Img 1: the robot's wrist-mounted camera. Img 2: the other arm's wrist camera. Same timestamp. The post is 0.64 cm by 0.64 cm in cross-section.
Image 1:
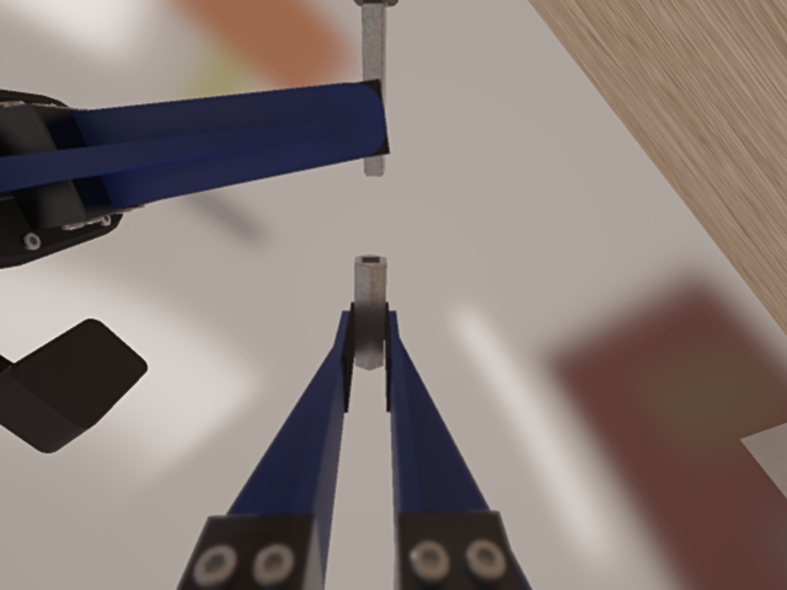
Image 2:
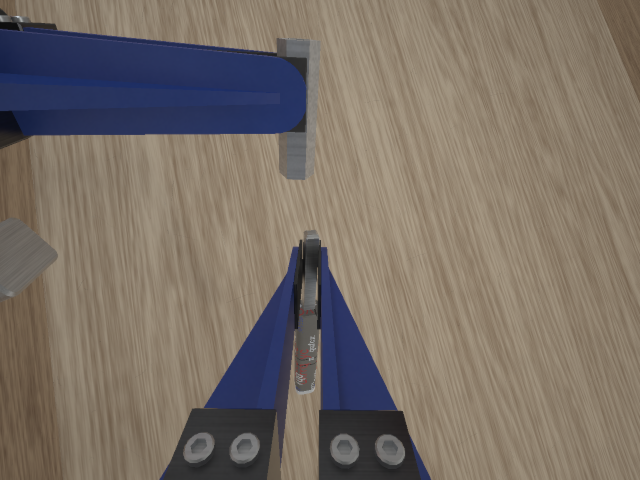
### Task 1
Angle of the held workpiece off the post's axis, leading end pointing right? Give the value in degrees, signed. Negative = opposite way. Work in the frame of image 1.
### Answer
+1
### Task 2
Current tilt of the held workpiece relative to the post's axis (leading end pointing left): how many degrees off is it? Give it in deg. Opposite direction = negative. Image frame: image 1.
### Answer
-1
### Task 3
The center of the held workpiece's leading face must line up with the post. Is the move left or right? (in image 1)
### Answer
Right
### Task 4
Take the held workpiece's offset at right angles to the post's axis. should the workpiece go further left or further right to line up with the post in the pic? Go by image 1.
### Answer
further right
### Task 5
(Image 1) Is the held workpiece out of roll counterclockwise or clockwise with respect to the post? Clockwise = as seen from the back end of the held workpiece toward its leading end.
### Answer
Clockwise
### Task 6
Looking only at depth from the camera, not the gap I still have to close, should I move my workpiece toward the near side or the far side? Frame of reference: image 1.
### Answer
Toward the far side.
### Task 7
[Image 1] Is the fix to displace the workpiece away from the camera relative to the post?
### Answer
Yes
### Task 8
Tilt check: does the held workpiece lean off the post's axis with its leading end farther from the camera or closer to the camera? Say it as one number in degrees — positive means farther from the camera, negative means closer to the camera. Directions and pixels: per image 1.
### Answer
0
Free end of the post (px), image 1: (374, 175)
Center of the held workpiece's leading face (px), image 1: (370, 259)
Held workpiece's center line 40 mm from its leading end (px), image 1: (369, 352)
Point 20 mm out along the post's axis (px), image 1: (374, 232)
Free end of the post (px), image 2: (311, 232)
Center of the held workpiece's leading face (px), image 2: (296, 173)
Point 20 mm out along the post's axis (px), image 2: (313, 192)
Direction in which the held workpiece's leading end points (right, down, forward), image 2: [-0.06, 0.81, 0.58]
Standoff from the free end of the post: 28.2 mm
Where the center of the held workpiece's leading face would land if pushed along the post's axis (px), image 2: (295, 233)
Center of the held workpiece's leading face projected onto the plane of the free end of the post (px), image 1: (370, 178)
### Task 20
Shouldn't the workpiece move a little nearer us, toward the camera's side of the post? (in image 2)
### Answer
No
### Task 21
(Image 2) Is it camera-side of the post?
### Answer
Yes.
